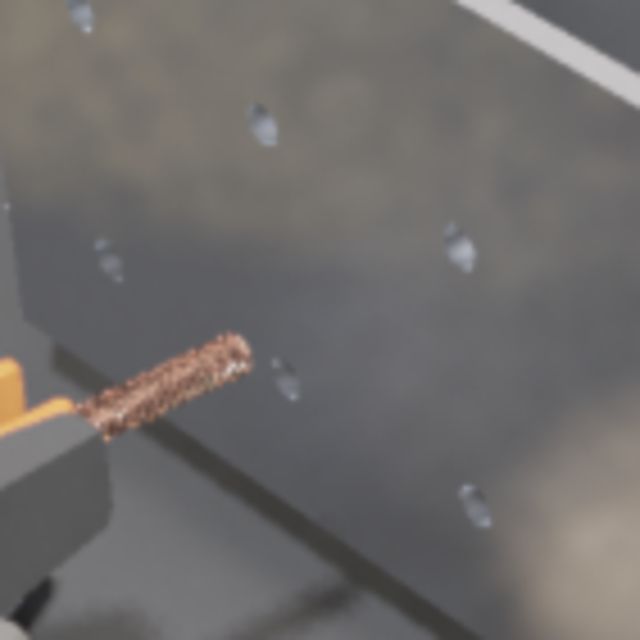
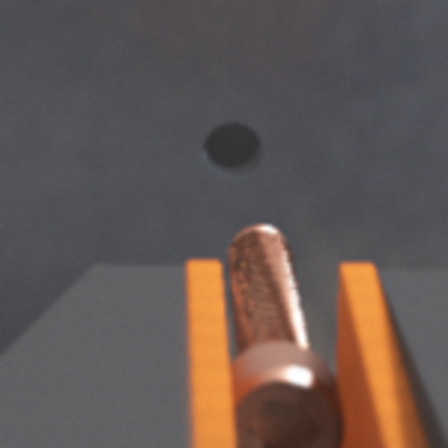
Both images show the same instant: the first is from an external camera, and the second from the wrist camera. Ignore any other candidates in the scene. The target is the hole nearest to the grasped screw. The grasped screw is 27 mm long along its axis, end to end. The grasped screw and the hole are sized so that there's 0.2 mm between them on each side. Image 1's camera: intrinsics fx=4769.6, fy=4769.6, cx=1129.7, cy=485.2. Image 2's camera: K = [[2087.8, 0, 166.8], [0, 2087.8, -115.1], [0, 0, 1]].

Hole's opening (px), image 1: (459, 247)
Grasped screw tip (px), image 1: (238, 352)
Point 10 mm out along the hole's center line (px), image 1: (373, 289)
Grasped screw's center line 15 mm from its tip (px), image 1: (99, 419)
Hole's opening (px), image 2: (232, 151)
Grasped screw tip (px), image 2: (259, 255)
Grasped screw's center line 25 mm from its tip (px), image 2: (281, 418)
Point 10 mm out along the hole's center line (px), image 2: (237, 191)
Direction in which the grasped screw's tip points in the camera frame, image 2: [0.00, -0.15, 0.99]
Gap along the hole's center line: 26 mm
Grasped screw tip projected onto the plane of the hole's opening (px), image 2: (243, 141)
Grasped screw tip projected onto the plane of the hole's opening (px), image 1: (464, 244)
